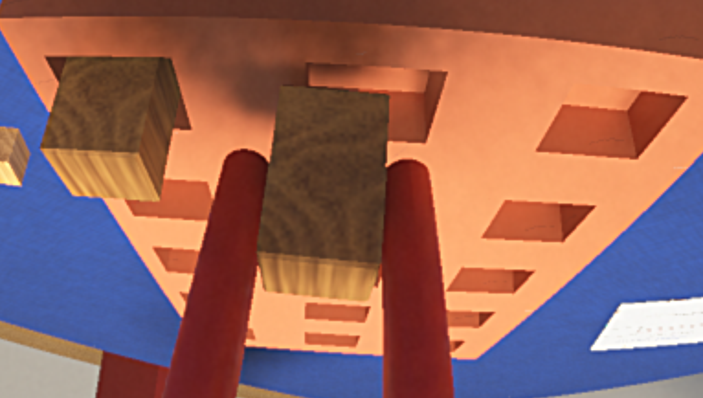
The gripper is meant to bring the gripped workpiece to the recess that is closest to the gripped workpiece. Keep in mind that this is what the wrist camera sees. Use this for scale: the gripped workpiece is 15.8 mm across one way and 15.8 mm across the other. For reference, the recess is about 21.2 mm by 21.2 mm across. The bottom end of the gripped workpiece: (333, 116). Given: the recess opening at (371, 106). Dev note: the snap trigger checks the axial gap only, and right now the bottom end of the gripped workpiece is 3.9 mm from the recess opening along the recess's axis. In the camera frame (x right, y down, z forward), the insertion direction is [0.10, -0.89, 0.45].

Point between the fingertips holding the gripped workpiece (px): (326, 177)
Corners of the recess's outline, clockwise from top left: (305, 62), (448, 71), (426, 143), (305, 136)
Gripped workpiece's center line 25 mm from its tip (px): (317, 269)
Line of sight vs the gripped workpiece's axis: 57 degrees
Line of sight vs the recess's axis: 56 degrees
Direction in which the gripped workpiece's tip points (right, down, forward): [0.14, -0.89, 0.44]
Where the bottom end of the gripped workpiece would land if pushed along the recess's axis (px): (334, 95)
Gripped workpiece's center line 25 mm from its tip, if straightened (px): (324, 270)
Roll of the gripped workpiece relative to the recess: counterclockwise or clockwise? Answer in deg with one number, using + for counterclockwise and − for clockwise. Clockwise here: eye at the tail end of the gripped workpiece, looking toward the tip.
0
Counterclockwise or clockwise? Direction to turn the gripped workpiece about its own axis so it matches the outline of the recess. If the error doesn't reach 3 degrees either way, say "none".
none
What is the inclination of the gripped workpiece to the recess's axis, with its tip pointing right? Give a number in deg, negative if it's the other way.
2
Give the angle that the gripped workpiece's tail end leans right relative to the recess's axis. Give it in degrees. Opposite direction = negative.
-2
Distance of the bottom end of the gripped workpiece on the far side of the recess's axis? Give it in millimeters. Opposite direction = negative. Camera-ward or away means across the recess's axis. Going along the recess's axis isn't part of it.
-2.6
